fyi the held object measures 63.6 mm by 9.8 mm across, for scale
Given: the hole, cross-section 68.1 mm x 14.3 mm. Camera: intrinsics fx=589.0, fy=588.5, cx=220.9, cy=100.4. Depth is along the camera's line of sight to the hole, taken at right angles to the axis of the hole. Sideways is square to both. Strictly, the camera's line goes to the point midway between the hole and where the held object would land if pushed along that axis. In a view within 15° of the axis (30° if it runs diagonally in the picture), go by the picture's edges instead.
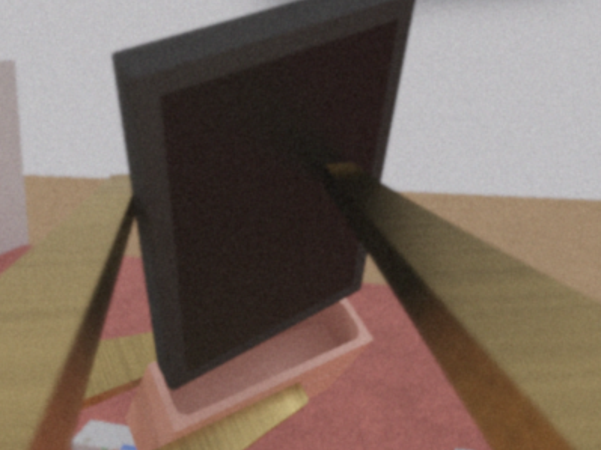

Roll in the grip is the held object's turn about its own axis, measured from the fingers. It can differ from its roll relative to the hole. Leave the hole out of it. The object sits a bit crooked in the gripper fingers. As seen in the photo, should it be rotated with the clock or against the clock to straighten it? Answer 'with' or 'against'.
with
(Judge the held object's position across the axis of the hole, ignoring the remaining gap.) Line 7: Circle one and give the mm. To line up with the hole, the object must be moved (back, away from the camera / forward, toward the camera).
Back, away from the camera, 4.9 mm
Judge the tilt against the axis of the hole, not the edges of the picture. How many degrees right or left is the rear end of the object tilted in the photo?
17.1° left.
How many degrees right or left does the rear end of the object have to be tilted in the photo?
17.1° right.
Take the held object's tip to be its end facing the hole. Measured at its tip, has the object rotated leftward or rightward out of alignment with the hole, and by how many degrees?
Rightward, 17.1°
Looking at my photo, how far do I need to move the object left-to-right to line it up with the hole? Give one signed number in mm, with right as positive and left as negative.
+5.5 mm
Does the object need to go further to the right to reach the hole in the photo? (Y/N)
Y
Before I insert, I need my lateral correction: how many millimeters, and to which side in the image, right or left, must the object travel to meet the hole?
5.5 mm, right
